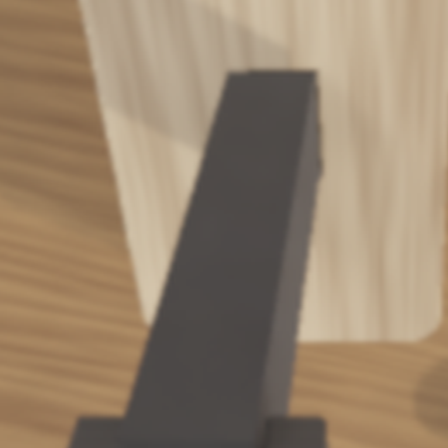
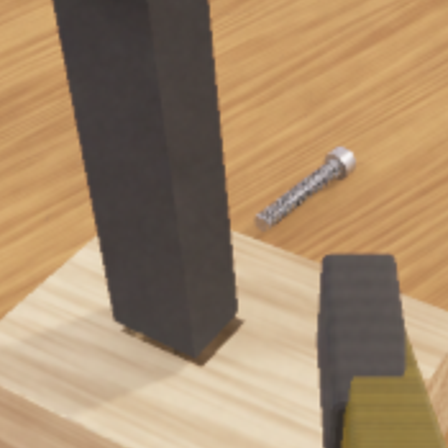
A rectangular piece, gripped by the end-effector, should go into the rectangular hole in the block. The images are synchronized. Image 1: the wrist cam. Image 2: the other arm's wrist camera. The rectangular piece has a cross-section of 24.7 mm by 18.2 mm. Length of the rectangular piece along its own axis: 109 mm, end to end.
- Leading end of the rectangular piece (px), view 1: (275, 126)
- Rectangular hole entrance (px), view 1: (279, 125)
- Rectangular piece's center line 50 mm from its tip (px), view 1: (247, 260)
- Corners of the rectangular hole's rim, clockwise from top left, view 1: (231, 69), (318, 69), (323, 177), (242, 177)
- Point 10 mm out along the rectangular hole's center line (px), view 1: (275, 147)
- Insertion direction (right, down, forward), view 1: [0.01, -0.69, 0.72]
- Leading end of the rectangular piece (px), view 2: (176, 316)
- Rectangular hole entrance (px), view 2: (182, 326)
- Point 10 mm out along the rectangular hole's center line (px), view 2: (178, 295)
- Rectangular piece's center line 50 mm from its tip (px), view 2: (152, 151)
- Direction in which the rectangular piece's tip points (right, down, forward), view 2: [0.08, 0.73, 0.68]
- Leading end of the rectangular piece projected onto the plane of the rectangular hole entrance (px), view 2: (177, 325)
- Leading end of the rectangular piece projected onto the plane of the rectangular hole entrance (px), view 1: (276, 120)
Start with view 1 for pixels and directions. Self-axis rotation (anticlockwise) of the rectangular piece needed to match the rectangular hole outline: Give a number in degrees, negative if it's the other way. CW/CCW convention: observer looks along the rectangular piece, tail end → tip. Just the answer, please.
0
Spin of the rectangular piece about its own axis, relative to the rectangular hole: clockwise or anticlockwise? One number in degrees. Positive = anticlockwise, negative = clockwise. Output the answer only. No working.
0
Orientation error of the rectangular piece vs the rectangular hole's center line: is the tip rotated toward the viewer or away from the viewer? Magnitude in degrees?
Toward, 1 degree
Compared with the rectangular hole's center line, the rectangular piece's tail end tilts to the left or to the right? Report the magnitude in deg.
Left, 1 degree
